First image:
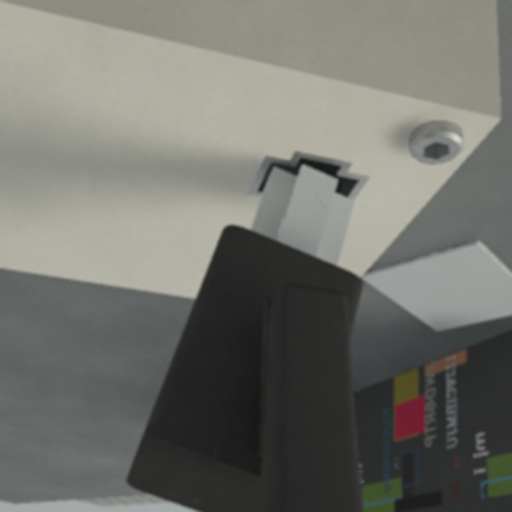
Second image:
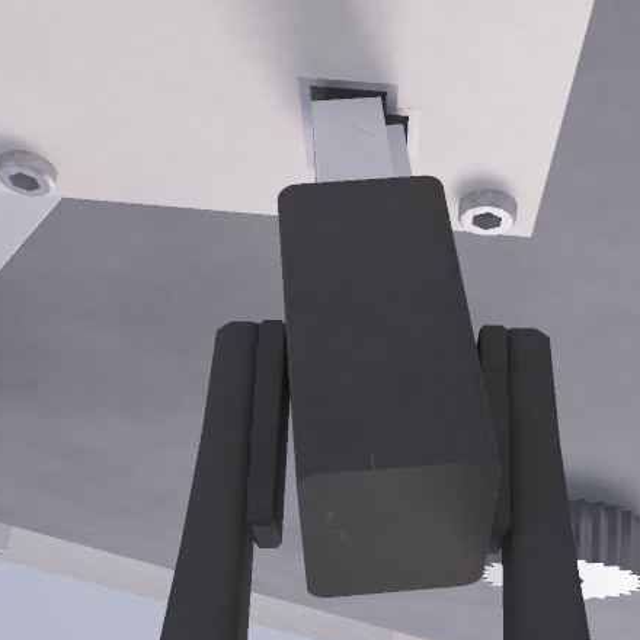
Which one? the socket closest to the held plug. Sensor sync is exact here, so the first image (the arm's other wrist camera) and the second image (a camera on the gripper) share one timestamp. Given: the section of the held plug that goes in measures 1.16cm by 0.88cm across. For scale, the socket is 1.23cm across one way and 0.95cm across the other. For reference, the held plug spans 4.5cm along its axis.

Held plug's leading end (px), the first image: (306, 199)
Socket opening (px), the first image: (307, 185)
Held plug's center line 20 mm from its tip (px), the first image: (270, 312)
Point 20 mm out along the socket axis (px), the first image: (301, 321)
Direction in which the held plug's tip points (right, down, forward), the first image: [0.25, -0.83, 0.51]
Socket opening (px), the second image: (349, 129)
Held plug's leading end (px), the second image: (347, 146)
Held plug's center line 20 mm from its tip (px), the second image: (366, 293)
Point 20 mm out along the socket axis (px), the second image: (326, 305)
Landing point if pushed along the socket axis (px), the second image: (349, 128)
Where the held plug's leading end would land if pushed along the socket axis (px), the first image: (307, 185)
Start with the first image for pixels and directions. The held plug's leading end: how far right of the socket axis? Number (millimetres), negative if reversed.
0.0
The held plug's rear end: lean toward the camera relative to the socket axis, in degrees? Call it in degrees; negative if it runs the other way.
+15
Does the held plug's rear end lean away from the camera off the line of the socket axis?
No
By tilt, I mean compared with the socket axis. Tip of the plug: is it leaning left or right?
Right.
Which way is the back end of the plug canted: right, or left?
It's canted left.
